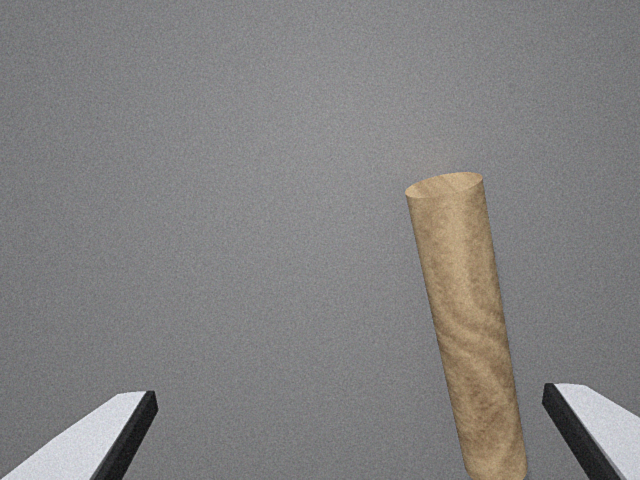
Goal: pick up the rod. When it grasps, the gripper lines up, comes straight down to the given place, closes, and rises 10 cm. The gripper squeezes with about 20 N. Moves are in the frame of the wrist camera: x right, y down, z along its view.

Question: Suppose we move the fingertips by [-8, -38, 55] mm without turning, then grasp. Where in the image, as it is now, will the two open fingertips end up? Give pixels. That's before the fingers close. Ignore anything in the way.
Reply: [192, 229] and [435, 220]

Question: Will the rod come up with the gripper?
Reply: No.
